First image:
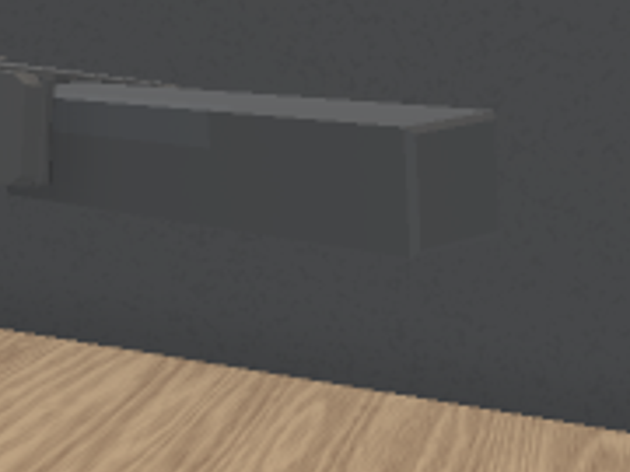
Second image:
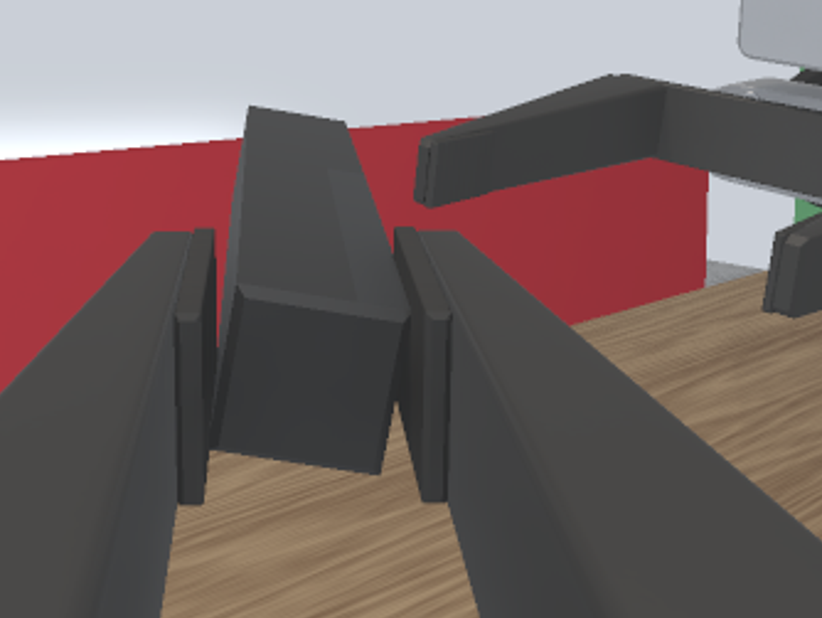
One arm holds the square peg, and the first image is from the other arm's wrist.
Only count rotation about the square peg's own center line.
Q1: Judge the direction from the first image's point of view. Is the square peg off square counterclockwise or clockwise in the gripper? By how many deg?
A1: counterclockwise, 10°
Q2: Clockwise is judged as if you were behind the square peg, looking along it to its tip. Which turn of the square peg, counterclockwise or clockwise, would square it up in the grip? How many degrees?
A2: counterclockwise, 10°
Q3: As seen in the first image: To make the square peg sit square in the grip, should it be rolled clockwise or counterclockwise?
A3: clockwise
